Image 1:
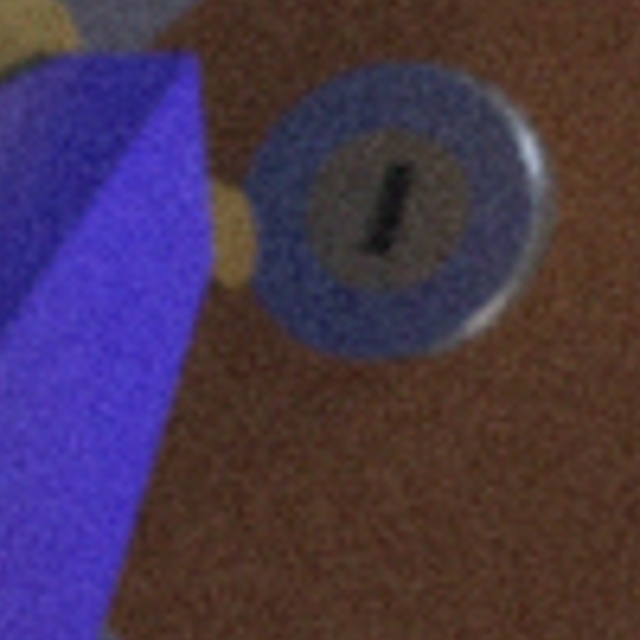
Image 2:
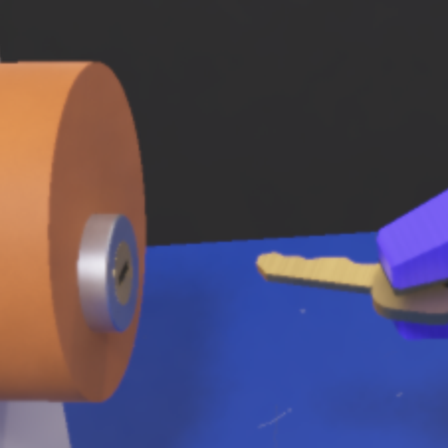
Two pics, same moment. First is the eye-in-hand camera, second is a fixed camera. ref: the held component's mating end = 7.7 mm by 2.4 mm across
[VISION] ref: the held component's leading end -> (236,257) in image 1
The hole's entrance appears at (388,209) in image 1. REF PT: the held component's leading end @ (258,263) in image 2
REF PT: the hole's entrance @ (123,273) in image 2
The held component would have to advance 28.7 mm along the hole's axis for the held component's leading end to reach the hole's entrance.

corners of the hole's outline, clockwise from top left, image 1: (387,160), (417,166), (389,259), (359,253)
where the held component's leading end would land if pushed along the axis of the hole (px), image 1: (375,258)
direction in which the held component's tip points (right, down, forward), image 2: [-0.96, -0.13, 0.23]

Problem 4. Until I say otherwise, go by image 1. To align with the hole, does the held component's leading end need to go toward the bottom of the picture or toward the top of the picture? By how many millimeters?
4.1 mm up
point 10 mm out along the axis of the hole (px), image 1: (347,206)
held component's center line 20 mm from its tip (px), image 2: (349,274)

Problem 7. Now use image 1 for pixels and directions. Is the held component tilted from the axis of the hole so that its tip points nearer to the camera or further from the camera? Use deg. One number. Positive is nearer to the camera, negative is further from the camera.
2

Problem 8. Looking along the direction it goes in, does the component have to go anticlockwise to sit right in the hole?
No

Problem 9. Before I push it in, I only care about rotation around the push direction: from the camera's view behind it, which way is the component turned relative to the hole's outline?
Counterclockwise
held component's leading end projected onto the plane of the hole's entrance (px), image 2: (127,262)

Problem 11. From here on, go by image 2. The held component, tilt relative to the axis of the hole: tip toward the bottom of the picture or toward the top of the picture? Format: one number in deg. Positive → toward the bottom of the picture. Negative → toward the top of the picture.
-7

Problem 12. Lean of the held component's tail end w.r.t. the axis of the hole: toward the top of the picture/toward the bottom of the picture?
down
